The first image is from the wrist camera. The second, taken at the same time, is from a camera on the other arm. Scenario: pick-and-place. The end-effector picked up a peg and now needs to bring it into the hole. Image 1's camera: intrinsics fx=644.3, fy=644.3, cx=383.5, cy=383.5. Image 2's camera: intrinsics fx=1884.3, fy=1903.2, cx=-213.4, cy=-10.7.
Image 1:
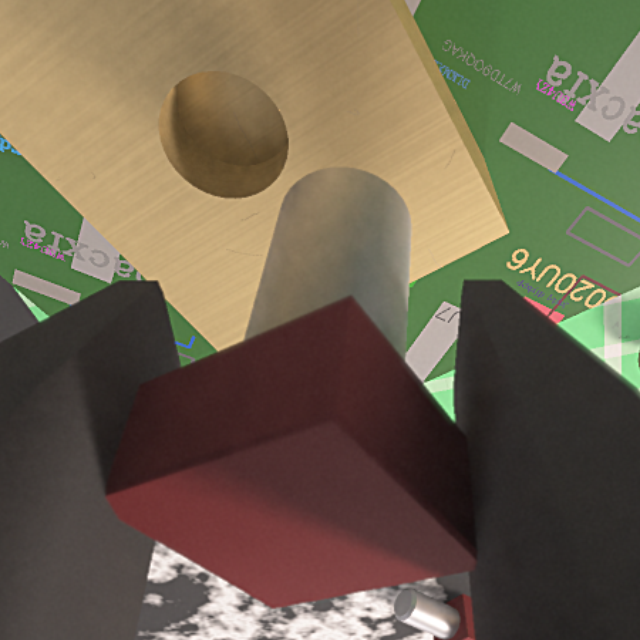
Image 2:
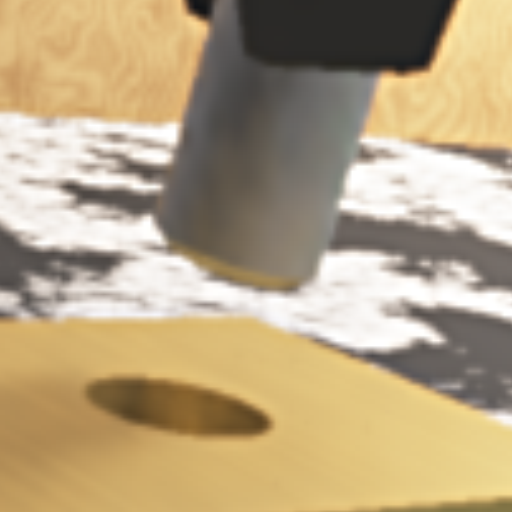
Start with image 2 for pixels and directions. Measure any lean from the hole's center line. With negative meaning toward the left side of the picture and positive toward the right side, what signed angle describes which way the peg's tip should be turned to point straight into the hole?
+8°

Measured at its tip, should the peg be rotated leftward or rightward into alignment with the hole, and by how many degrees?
Rightward, 8°

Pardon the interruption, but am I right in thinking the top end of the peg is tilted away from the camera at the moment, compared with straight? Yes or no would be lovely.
No

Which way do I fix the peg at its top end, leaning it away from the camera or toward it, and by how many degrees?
Away from the camera, 3°

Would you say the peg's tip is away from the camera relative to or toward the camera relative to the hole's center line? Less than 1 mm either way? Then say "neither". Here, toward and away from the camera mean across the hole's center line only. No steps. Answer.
away

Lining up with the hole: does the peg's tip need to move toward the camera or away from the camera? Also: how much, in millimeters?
toward, 19.7 mm

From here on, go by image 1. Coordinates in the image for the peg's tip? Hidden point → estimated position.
[346, 218]

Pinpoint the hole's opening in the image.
[224, 139]

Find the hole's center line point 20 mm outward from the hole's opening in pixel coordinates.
[199, 198]

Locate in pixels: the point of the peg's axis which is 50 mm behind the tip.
[298, 524]

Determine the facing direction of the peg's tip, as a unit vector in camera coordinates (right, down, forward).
[0.06, -0.76, 0.65]

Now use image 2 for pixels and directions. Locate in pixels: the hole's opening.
[177, 406]

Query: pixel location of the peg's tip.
[230, 261]

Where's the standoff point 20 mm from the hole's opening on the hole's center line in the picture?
[203, 215]

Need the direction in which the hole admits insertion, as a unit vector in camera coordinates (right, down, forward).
[-0.12, 0.99, 0.09]

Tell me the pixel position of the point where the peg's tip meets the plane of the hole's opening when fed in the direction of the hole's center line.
[215, 365]

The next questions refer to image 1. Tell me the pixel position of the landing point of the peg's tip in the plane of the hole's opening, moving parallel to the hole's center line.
[348, 183]

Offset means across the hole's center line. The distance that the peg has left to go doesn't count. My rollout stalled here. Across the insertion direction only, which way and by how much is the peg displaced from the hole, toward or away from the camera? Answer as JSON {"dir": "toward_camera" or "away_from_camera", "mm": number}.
{"dir": "away_from_camera", "mm": 1.6}

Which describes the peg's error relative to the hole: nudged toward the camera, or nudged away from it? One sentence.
It's nudged away from the camera.

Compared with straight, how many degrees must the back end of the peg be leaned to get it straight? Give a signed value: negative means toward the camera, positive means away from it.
-8°
